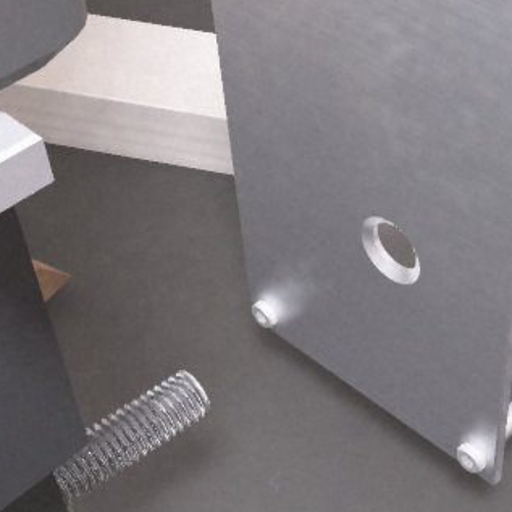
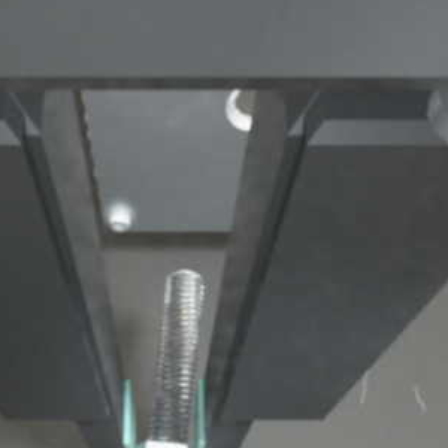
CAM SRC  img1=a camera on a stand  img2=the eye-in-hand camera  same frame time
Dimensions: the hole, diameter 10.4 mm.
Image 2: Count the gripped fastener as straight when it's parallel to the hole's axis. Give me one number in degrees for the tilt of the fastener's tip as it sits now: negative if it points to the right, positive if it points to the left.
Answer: -6°
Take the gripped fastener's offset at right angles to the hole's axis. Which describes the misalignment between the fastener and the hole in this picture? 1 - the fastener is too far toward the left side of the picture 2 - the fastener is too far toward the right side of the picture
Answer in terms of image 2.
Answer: 1
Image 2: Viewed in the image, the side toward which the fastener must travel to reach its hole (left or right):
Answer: Right
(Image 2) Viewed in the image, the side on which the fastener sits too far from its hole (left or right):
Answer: Left
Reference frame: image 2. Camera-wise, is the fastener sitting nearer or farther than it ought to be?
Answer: farther
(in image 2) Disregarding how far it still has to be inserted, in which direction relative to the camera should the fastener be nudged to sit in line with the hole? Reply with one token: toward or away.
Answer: toward
